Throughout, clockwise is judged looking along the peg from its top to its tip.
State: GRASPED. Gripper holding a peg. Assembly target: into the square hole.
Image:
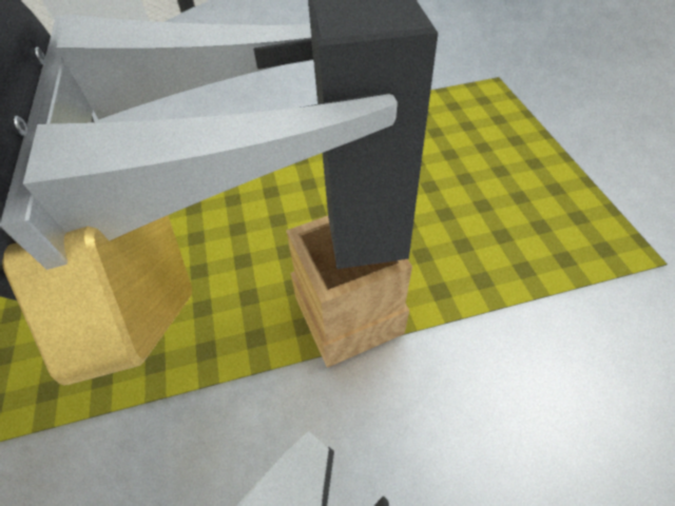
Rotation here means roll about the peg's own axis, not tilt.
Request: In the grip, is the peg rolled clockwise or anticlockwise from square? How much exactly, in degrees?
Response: Clockwise, 6°
